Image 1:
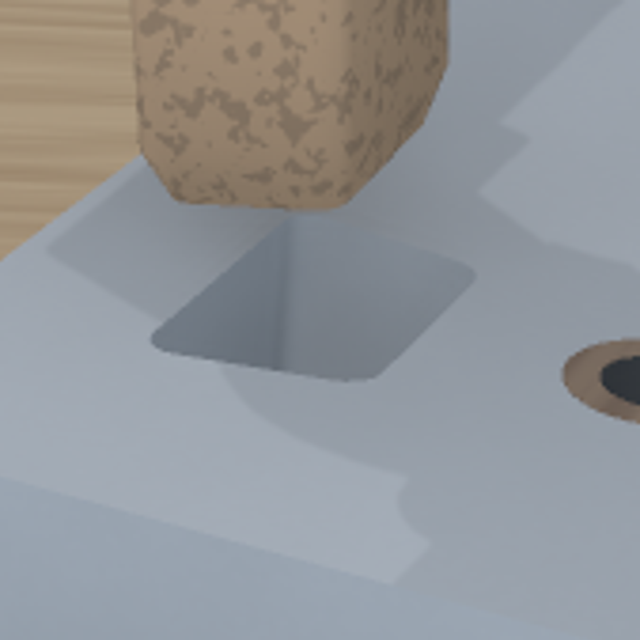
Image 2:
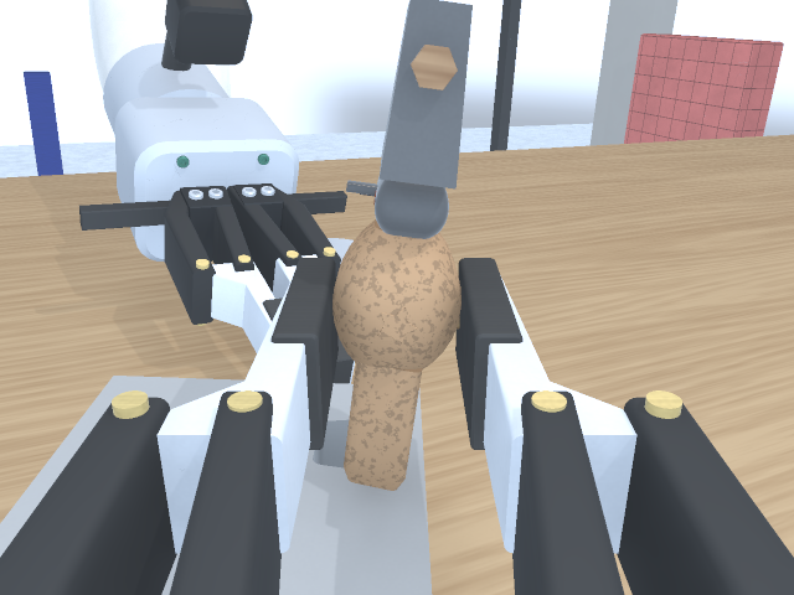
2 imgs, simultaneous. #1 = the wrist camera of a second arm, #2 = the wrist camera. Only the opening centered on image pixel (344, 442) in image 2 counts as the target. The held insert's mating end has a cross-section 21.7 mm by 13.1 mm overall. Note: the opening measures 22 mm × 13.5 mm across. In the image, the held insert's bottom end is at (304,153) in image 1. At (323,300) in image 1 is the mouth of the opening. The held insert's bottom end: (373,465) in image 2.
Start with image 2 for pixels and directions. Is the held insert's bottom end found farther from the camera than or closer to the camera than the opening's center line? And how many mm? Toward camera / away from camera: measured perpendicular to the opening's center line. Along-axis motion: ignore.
13.4 mm closer

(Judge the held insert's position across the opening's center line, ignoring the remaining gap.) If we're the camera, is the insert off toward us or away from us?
toward us
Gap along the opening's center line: 2.8 mm
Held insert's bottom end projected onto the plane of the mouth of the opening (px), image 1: (301,196)
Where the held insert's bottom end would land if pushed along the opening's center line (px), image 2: (372,476)
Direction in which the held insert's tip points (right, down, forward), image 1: [0.08, 0.77, 0.63]
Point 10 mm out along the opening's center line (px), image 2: (344,406)
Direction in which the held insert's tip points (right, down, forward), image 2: [-0.13, 0.94, 0.31]

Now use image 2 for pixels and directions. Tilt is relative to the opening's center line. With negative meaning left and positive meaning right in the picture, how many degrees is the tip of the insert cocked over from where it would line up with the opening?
-5°

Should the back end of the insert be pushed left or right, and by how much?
Left, 5°

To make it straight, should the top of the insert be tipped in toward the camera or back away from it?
It should be tipped 3 degrees in toward the camera.
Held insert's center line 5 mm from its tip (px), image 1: (302,75)
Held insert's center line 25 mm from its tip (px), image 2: (387,362)
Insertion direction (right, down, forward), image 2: [-0.04, 0.93, 0.37]

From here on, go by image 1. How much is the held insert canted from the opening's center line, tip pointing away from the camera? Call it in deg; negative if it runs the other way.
+1

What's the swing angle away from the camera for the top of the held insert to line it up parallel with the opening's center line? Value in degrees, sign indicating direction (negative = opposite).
+1
